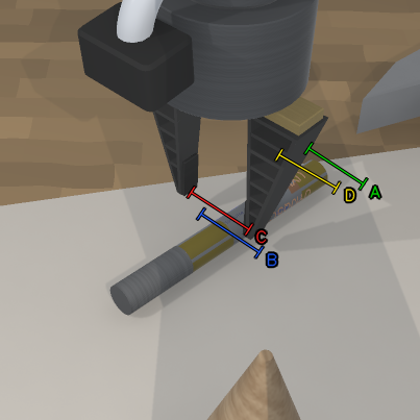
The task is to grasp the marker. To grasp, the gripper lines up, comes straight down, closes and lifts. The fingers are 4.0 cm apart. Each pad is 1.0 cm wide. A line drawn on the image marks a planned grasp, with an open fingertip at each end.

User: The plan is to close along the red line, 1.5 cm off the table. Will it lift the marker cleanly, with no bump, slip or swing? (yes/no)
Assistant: no
